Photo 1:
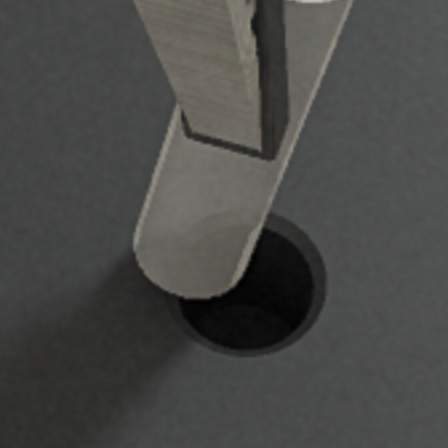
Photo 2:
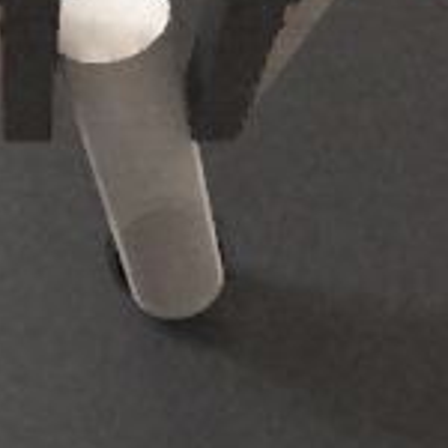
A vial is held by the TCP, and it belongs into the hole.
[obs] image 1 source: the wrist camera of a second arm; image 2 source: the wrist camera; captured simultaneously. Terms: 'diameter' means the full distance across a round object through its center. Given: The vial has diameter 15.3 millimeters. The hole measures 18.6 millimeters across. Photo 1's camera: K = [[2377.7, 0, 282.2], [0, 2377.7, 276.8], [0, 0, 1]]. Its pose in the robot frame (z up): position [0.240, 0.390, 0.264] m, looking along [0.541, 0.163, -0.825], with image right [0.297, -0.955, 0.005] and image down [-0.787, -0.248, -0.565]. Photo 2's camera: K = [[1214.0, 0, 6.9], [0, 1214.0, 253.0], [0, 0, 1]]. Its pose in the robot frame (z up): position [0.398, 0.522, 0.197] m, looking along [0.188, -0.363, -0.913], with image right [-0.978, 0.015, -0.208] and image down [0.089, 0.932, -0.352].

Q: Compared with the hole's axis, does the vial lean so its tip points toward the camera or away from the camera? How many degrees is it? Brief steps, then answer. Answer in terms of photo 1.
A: Tip at x=189, y=252
20 mm back along its center line: x=220, y=166
If it were straight, that would be at x=189, y=183
The difference has a component of 19.5 px away from the camera
At about 7.09 px/mm, that's 19.5 / 7.09 = 2.8 mm
Its back end leans asin(2.8 / 20) = 8° that way, so its tip points toward the camera
So: Toward, 8°
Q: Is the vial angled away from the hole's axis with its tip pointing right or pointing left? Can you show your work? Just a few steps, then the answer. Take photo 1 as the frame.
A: Tip at x=189, y=252
20 mm back along its center line: x=220, y=166
If it were straight, that would be at x=189, y=183
The difference has a component of 30.1 px right
At about 7.99 px/mm, that's 30.1 / 7.99 = 3.8 mm
Its back end leans asin(3.8 / 20) = 11° that way, so its tip points left
So: Left
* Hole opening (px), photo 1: x=245, y=281
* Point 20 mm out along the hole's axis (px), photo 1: x=249, y=215
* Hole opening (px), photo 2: x=170, y=251
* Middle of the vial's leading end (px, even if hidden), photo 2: x=177, y=281
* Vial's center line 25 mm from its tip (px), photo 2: x=154, y=193
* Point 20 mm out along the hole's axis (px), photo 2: x=177, y=195
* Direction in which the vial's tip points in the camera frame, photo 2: [0.25, 0.54, 0.80]
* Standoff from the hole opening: 4.6 mm
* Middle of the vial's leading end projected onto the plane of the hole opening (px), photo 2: x=175, y=292
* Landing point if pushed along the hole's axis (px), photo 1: x=189, y=267
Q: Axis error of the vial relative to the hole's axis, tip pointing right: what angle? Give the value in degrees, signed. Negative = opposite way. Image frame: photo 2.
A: +12
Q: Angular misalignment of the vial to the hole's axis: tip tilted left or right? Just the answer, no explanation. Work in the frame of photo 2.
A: Right
